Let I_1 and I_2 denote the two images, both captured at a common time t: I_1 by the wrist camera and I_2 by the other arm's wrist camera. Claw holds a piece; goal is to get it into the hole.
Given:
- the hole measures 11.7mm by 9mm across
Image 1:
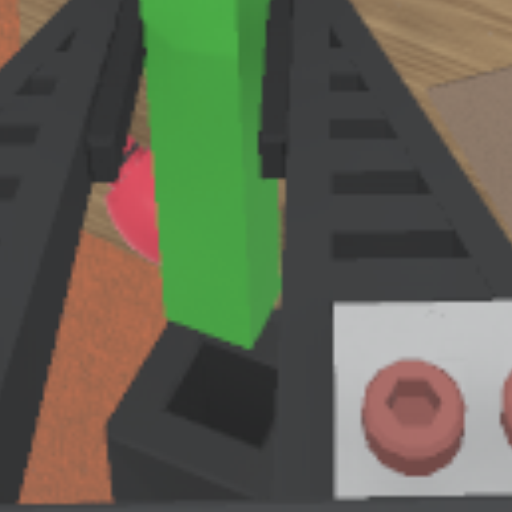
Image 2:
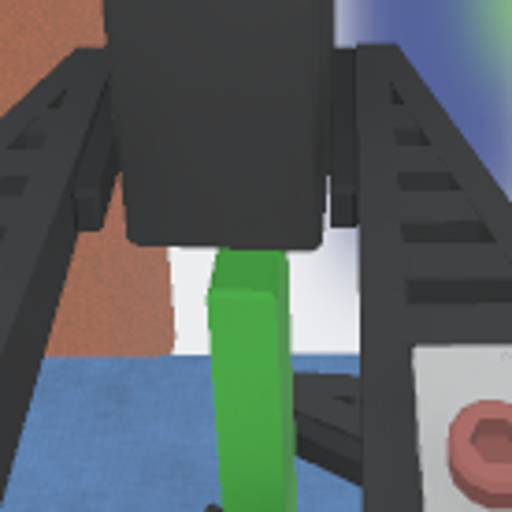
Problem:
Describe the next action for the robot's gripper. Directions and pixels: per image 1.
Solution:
It's lined up and straight, so push it straight in.
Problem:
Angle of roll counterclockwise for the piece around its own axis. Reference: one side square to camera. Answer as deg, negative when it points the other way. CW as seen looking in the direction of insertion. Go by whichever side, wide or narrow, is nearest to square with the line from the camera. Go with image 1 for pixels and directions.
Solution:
-30.0
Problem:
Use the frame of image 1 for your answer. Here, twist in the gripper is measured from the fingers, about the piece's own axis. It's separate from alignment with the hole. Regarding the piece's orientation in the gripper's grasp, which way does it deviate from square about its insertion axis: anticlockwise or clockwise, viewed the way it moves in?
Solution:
Clockwise
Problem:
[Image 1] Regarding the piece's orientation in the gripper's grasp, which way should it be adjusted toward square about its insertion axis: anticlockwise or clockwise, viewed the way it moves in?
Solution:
Anticlockwise
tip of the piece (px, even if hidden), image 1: x=224, y=309
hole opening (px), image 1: x=230, y=388
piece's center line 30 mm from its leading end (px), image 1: x=211, y=84
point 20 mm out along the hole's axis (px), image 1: x=223, y=253
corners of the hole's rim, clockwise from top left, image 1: x=203, y=337, x=293, y=371, x=259, y=443, x=165, y=405
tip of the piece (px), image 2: x=248, y=256
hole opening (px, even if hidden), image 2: x=239, y=168
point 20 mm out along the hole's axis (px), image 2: x=247, y=307
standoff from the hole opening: 12 mm
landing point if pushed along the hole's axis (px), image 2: x=243, y=168
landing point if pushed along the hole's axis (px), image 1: x=228, y=390
